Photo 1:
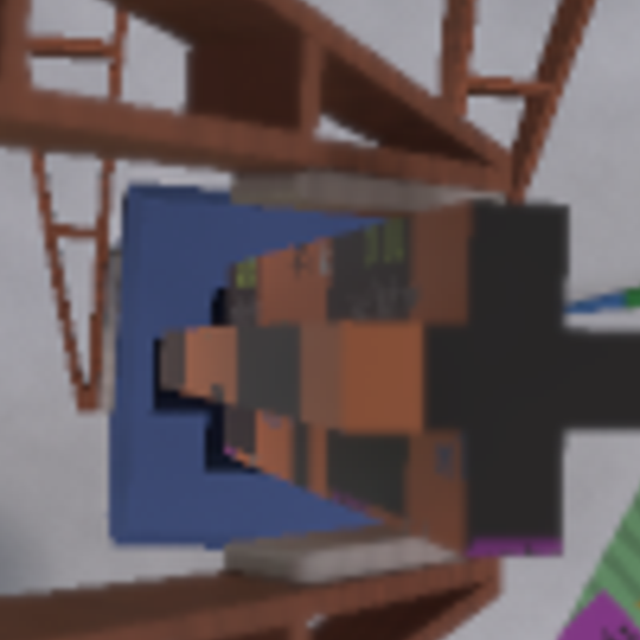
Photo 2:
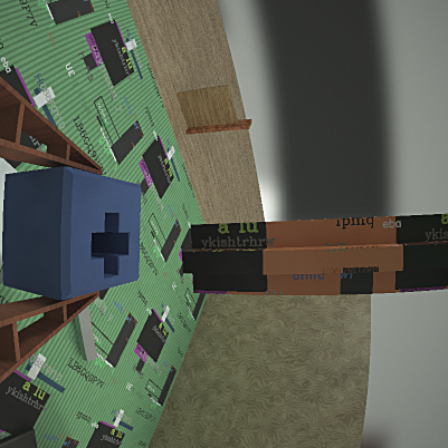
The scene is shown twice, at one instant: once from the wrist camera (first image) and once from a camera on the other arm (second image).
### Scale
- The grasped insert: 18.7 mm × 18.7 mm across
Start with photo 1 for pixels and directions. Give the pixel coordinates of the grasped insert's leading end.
(252, 360)

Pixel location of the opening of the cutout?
(242, 380)

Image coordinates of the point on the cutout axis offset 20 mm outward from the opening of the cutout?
(259, 387)

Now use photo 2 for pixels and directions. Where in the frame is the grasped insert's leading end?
(195, 258)

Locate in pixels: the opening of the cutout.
(112, 244)

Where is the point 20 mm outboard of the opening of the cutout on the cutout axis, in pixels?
(166, 248)

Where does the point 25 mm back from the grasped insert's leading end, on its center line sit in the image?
(286, 257)

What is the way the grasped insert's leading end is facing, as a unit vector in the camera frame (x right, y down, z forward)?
[-0.91, 0.04, 0.40]

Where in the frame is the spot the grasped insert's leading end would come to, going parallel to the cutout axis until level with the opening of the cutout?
(106, 251)

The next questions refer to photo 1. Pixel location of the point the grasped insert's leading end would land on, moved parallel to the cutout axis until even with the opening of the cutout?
(227, 353)

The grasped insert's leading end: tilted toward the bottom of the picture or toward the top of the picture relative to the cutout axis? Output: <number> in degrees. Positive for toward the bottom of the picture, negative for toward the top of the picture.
+1

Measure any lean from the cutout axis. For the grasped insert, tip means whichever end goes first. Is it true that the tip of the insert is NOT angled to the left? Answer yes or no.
no

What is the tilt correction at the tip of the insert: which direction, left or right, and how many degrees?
Right, 3°

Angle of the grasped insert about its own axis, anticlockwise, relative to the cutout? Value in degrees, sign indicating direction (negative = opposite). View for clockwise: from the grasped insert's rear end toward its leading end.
+2

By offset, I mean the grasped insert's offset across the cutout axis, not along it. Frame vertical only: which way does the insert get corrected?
Toward the bottom
